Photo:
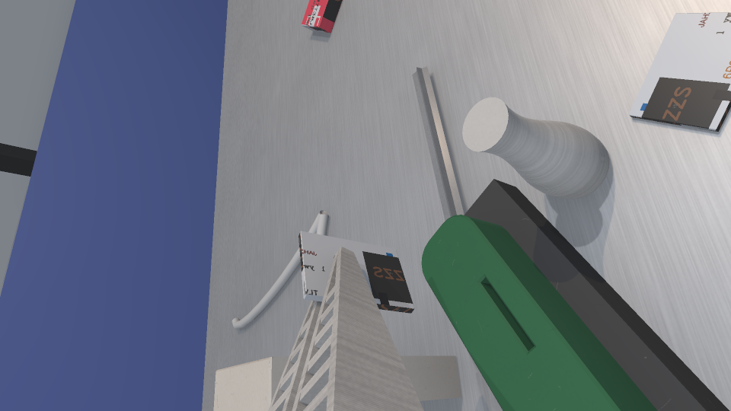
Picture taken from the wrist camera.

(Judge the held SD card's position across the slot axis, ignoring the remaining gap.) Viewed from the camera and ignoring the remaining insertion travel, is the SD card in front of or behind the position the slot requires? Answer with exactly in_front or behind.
behind
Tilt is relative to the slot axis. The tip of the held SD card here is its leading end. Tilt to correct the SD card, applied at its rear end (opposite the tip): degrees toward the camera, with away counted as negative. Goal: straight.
14°
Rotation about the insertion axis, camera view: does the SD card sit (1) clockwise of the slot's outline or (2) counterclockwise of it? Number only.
1
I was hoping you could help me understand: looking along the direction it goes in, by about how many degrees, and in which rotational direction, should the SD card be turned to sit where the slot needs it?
2° counterclockwise
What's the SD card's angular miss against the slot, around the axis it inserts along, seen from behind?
2 degrees clockwise
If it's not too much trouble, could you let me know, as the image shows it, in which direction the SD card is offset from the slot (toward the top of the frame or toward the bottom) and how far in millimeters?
Toward the top of the frame, 6.2 mm
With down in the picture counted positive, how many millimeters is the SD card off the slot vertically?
-6.2 mm
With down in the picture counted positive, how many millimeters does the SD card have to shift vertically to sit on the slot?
6.2 mm
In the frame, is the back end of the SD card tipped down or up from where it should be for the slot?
up
